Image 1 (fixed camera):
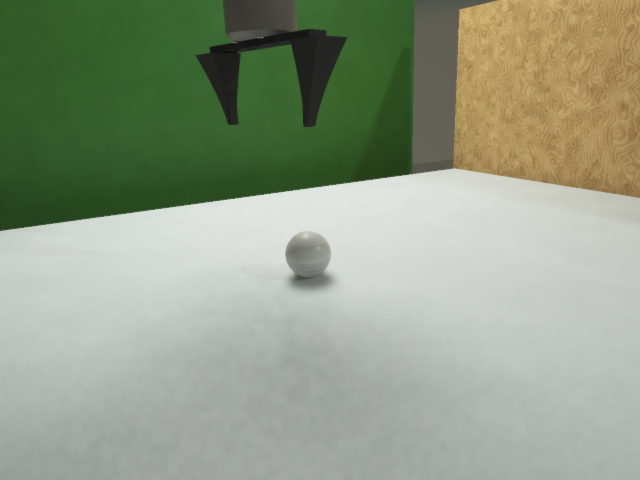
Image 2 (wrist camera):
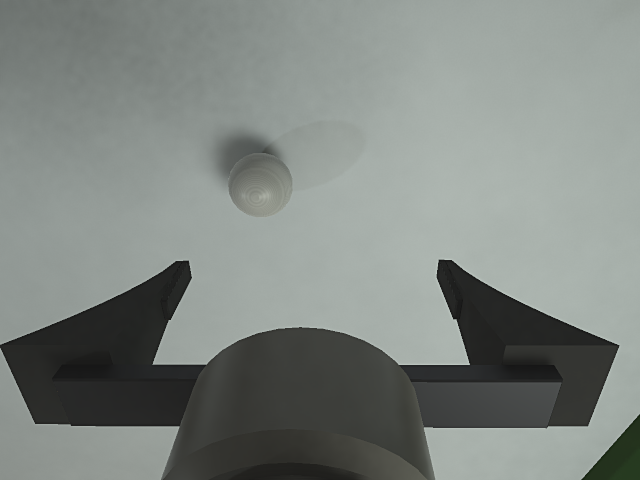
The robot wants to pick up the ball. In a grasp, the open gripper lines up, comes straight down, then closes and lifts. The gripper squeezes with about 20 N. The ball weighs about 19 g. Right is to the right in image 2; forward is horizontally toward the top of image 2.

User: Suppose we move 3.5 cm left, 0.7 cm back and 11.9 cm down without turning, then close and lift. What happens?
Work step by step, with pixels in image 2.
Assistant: Open fingertips: [188, 180] and [339, 179]
Their height above the table: 0.8 cm
Way in: clear.
The fingers overlap it by 3.2 cm from their tips.
Width at the pads: 3.9 cm
Once gripped, the pads press on it head-on.
Weight: about 19 g
Center of mass: [260, 185], 0.1 cm horizontally from the middle of where it's gripped
The pads can hold that.
Answer: It's held firmly, and lifts cleanly.

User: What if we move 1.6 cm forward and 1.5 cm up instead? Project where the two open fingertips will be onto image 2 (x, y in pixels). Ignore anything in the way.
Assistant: [172, 252] and [452, 251]
